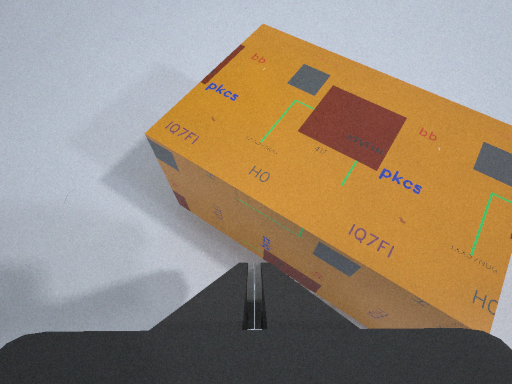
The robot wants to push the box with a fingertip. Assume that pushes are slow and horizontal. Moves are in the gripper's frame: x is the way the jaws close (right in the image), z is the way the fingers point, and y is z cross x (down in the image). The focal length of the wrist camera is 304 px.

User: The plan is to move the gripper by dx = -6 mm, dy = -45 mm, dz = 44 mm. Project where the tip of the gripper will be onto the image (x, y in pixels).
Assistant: (241, 140)

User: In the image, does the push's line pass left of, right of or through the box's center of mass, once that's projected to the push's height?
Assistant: Left of it

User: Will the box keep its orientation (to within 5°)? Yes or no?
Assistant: No
